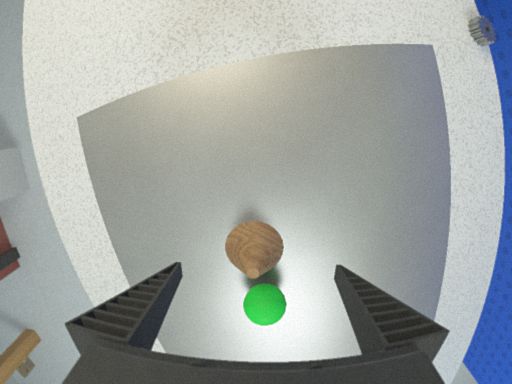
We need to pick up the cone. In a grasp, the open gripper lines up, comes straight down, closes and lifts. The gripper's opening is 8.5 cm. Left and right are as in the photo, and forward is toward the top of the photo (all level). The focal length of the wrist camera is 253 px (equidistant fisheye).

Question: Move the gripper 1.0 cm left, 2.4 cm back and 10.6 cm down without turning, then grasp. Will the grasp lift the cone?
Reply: No.

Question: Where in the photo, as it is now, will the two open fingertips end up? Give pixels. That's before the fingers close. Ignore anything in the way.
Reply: (205, 233) and (293, 235)

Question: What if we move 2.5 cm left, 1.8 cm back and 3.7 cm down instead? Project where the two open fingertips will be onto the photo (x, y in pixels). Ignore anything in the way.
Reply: (166, 262) and (283, 268)

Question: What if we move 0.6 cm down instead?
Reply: (184, 263) and (332, 266)
